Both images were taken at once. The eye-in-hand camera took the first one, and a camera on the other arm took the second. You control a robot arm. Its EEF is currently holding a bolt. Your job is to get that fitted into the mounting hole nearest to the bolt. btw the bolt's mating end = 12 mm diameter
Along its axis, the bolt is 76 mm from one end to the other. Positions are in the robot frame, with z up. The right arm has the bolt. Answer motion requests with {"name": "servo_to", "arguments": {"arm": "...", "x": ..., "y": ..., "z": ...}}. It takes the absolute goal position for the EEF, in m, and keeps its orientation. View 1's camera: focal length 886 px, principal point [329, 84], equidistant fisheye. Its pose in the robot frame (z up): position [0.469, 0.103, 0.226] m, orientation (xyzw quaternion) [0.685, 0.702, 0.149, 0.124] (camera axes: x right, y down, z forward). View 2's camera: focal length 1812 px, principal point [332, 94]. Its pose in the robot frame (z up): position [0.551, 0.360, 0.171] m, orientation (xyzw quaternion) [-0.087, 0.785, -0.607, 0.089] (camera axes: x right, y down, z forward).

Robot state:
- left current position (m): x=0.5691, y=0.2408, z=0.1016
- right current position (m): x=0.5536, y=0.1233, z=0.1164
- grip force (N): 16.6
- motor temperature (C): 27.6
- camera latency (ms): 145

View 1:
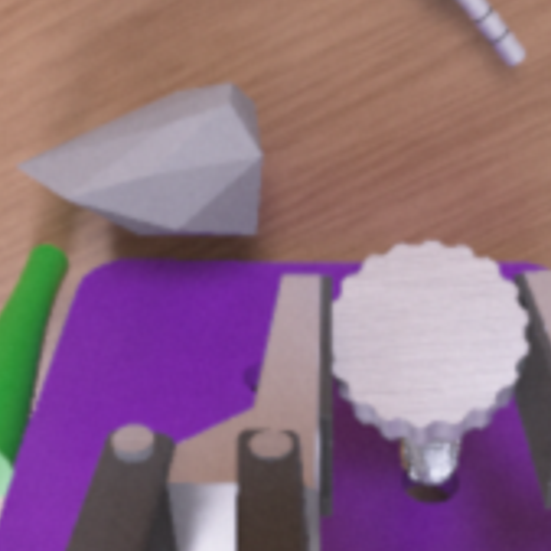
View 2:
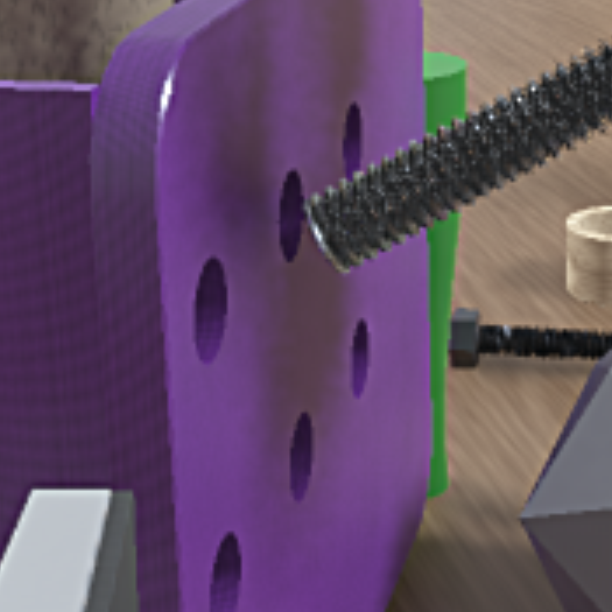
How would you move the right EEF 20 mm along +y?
{"name": "servo_to", "arguments": {"arm": "right", "x": 0.5536, "y": 0.1433, "z": 0.1164}}

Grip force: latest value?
16.6 N
